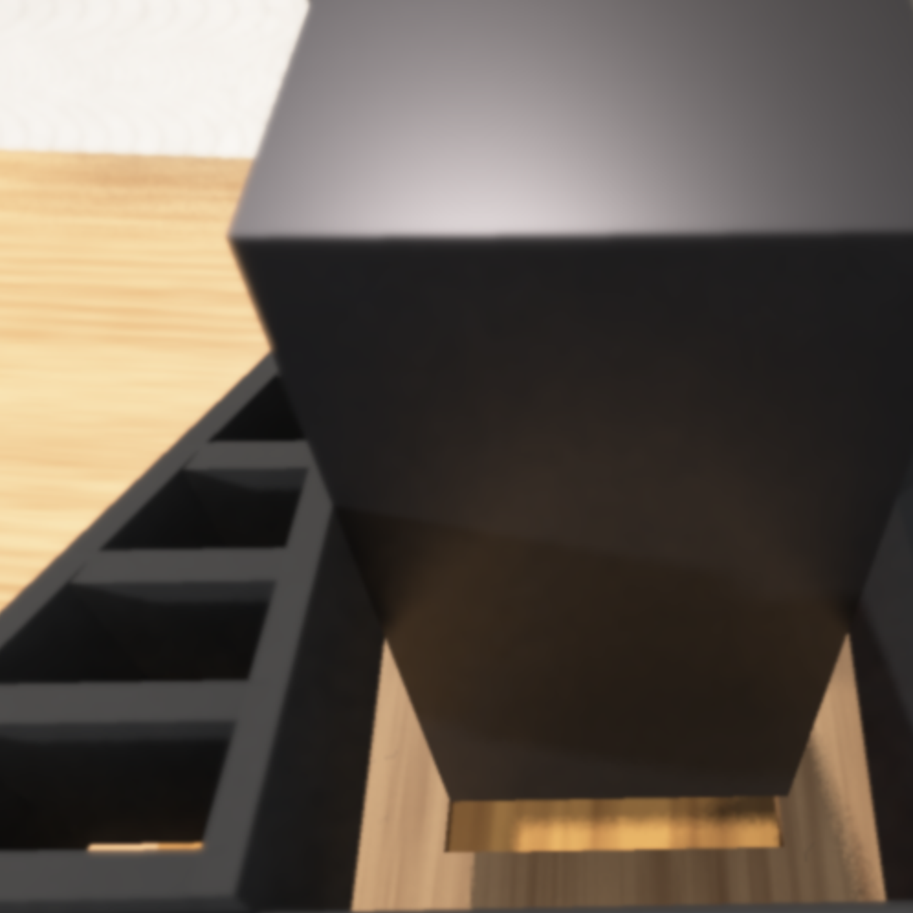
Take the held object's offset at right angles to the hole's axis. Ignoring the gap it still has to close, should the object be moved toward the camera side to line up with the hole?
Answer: Yes

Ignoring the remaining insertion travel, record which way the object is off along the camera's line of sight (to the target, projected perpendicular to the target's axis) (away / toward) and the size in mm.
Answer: Away, 0.8 mm

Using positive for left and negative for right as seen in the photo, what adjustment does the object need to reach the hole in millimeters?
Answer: +0.8 mm

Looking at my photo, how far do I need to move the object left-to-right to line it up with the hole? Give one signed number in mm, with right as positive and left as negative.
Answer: -0.8 mm

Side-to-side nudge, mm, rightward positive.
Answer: -0.8 mm
